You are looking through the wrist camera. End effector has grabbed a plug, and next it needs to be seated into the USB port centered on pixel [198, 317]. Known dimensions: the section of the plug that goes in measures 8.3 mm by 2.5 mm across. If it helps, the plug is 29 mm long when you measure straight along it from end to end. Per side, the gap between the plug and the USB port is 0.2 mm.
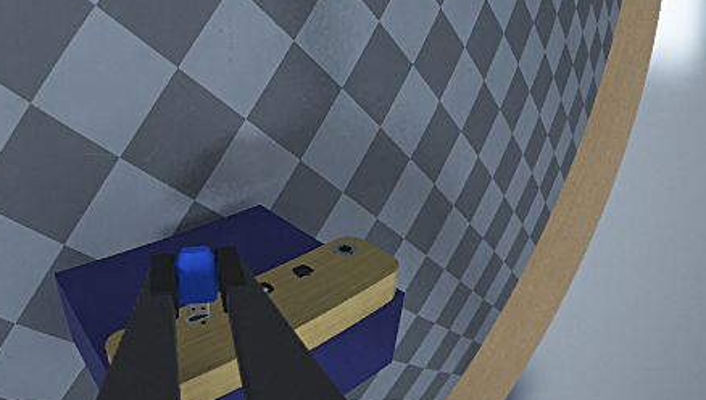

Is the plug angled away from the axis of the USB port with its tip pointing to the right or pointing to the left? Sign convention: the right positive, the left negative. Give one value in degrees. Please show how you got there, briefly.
Tip at (198, 313)
20 mm back along its center line: (196, 270)
If it were straight, that would be at (194, 270)
The difference has a component of 1.9 px to the right
At about 2.92 px/mm, that's 1.9 / 2.92 = 0.7 mm
Its rear end leans asin(0.7 / 20) = 2° that way, so its tip points to the left
Final answer: -2
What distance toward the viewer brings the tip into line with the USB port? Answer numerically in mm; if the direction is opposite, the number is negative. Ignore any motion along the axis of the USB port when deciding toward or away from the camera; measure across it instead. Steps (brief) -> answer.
Tip at (198, 313), USB port at (198, 317)
Gap along the axis ≈ 13.5 mm
Pushed straight in, it lands at (201, 339)
Its miss has a component of 22.2 px toward the viewer
Scale that way ≈ 1.67 px/mm
Offset = 22.2 / 1.67 = 13.3 mm
Final answer: -13.3
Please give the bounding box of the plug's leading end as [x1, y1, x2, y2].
[187, 310, 210, 316]
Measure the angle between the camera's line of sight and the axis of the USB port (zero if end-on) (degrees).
49
